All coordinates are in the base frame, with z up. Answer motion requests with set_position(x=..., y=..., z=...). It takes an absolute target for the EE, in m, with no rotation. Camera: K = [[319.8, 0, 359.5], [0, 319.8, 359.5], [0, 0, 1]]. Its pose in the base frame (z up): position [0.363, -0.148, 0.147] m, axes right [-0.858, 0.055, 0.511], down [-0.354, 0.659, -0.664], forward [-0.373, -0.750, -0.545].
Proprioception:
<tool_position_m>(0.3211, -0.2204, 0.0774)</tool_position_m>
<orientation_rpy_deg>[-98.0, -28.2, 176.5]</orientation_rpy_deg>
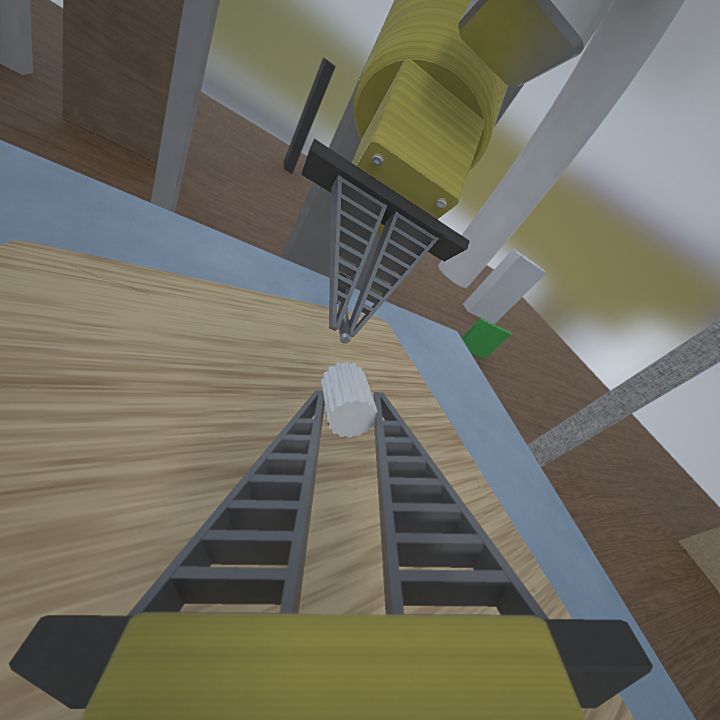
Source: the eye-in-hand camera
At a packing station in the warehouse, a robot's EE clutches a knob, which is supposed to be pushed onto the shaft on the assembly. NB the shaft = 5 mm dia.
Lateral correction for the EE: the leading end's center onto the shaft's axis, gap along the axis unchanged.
set_position(x=0.3200, y=-0.2206, z=0.0791)
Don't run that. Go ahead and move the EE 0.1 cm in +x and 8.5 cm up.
set_position(x=0.3221, y=-0.2204, z=0.1624)
